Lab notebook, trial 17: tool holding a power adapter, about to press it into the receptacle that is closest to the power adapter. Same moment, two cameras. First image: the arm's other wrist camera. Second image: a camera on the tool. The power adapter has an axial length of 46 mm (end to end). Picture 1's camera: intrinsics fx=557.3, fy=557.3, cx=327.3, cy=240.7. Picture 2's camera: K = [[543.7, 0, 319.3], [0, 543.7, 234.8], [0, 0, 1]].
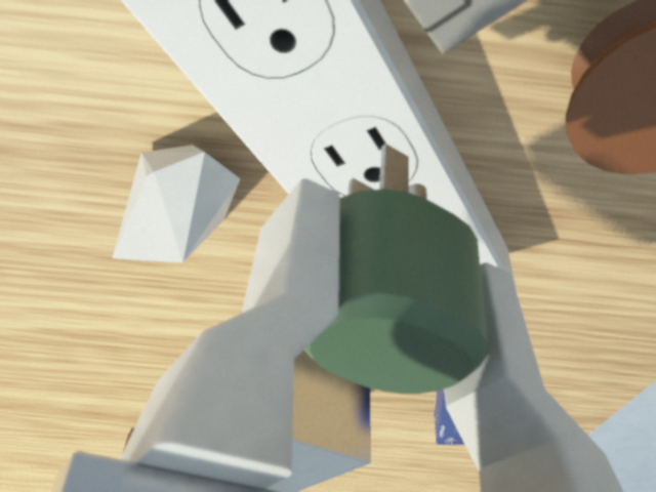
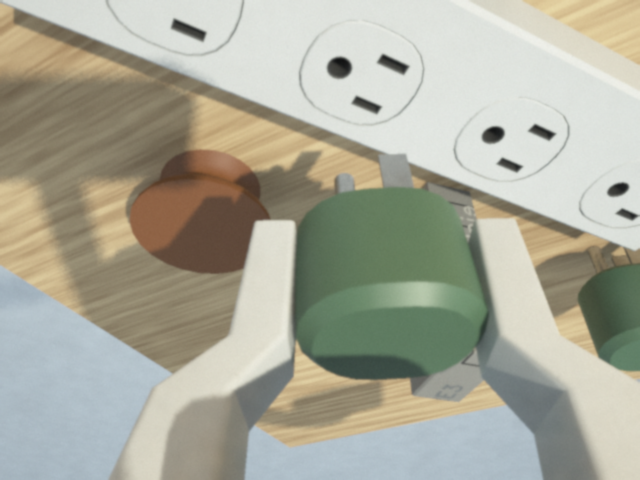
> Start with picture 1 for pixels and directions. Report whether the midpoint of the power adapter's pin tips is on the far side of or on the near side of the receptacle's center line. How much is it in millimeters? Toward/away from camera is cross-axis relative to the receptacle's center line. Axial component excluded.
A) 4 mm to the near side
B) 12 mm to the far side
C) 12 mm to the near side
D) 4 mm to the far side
C

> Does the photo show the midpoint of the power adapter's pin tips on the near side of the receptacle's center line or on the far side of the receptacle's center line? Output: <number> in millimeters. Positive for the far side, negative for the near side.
-12

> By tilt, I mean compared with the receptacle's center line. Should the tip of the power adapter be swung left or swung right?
It should be swung left.

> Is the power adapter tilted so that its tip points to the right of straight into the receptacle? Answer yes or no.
yes

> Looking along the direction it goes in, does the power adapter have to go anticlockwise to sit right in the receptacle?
No

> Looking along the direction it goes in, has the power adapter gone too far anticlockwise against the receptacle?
Yes
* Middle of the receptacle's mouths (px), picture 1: (364, 160)
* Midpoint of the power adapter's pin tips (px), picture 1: (396, 178)
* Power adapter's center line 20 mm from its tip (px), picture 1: (394, 245)
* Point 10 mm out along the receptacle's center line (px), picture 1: (364, 186)
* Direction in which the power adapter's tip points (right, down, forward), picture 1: [0.10, -0.77, 0.63]
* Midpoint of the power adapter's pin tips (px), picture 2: (368, 178)
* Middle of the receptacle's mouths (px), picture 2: (361, 77)
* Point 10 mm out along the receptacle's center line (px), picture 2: (363, 102)
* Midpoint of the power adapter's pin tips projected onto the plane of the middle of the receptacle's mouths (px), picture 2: (364, 125)
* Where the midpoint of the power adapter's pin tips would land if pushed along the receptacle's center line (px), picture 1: (393, 123)

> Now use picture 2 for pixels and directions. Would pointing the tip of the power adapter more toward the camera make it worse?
No

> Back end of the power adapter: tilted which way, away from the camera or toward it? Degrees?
Toward the camera, 1.9°
